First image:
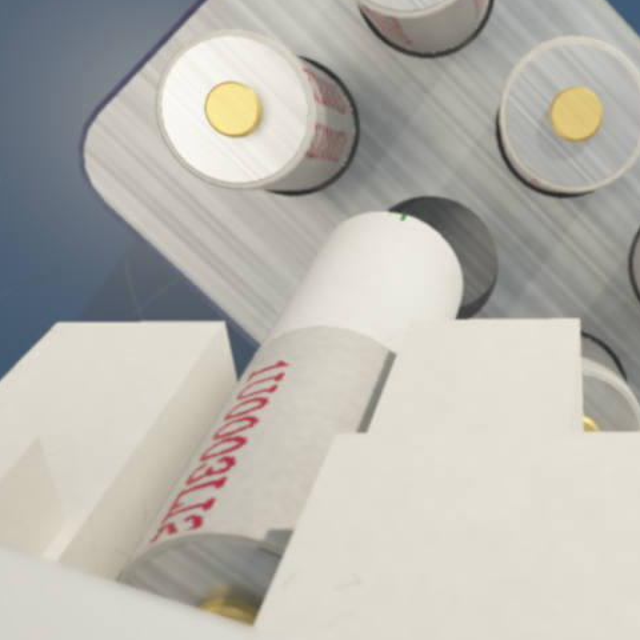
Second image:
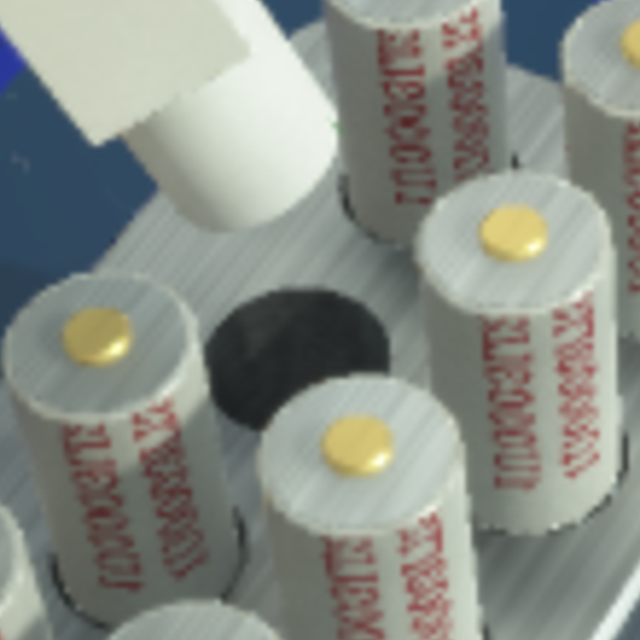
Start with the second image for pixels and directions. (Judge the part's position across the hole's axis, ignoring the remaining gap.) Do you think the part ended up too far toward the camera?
No

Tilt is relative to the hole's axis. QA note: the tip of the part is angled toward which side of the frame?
Right

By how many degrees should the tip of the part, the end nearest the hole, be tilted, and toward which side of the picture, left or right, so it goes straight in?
21° to the left
